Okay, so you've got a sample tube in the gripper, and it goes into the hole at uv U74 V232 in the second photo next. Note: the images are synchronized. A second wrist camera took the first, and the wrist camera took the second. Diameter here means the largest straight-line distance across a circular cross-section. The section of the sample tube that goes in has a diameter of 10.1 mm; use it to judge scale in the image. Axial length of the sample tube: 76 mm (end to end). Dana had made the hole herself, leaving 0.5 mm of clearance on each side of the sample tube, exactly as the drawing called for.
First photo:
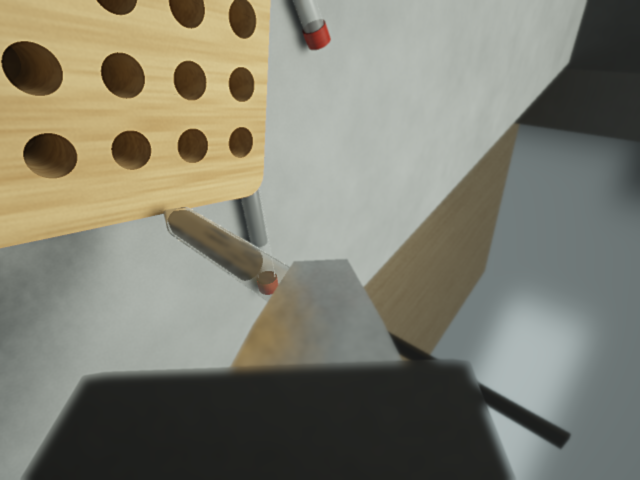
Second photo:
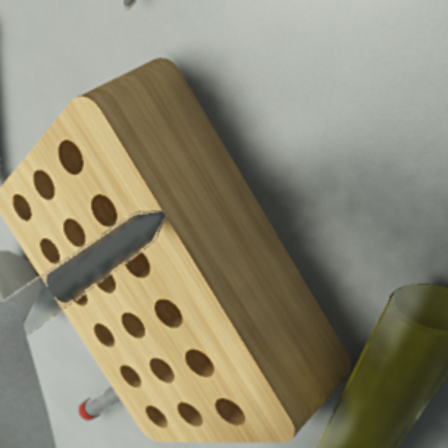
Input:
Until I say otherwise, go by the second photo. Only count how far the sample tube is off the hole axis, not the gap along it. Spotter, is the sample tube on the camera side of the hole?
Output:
Yes

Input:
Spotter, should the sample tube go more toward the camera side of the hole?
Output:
No

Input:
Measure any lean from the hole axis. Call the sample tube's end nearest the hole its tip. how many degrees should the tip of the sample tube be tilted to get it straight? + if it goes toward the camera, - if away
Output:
+1.6°

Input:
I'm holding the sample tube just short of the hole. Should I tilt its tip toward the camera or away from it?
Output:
Toward the camera.
